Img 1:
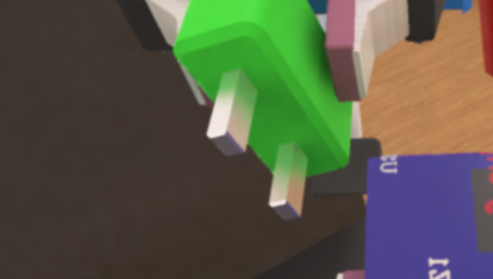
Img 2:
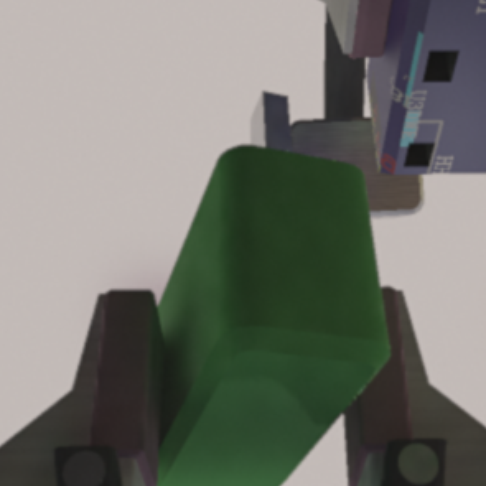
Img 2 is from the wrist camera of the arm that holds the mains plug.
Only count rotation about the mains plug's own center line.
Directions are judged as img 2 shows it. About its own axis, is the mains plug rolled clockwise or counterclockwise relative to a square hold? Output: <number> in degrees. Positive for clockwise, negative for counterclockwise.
17

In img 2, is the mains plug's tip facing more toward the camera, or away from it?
away
